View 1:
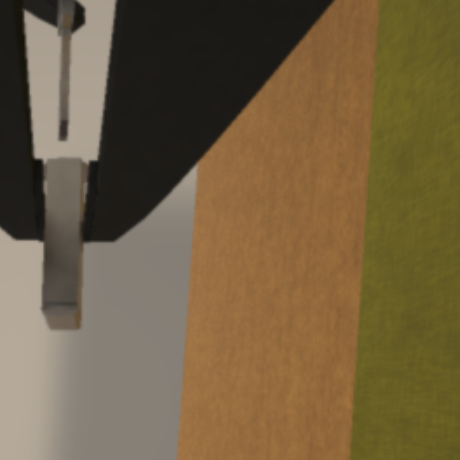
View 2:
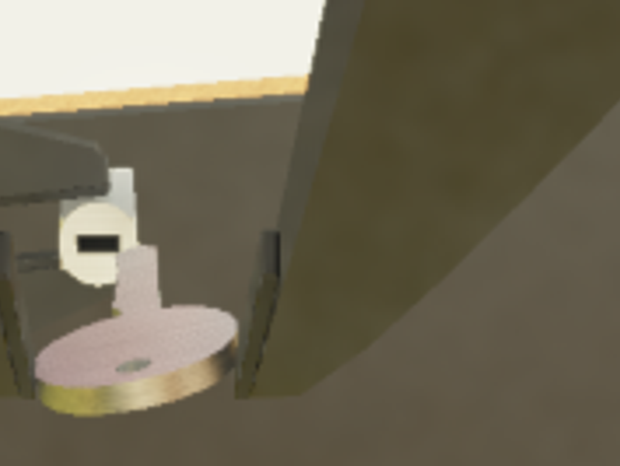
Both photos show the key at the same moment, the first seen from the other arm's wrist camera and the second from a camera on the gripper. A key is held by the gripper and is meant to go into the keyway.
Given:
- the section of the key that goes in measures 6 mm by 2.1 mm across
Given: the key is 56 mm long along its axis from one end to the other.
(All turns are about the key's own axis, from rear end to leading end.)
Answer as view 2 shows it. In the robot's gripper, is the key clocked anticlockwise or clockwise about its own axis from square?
Anticlockwise
